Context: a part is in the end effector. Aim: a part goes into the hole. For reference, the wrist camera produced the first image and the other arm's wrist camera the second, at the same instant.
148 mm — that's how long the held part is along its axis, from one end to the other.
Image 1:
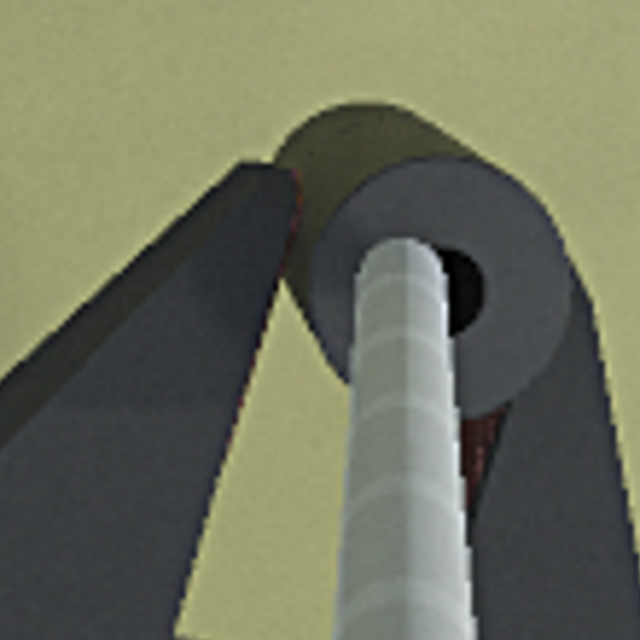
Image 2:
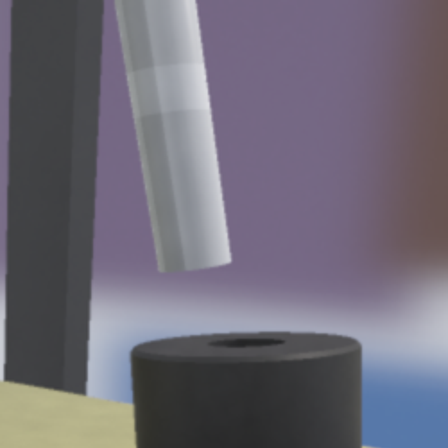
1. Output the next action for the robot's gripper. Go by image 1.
Tilt the part's tail end 7 deg right and 3 deg up in the image, pivoting on its tip. Shift the part 3.9 mm right and 1.9 mm down in the image. Then push it straight in.
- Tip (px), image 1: (401, 281)
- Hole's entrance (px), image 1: (441, 292)
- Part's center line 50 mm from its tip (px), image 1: (402, 460)
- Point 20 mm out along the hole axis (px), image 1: (480, 334)
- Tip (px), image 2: (195, 266)
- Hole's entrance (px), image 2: (246, 342)
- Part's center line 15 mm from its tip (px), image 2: (167, 85)
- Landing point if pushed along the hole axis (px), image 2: (198, 343)
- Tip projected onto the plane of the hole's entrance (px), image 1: (390, 268)
